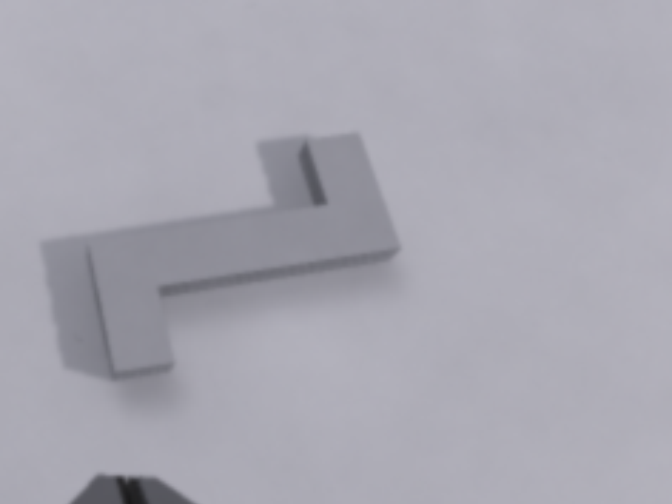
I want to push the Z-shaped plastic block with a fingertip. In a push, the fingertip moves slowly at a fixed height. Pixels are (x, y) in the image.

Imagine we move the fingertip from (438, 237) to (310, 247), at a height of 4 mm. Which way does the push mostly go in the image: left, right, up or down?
left

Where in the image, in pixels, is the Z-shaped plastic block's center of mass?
(241, 251)

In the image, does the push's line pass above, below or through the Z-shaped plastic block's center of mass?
Through it

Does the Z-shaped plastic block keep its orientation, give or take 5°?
Yes
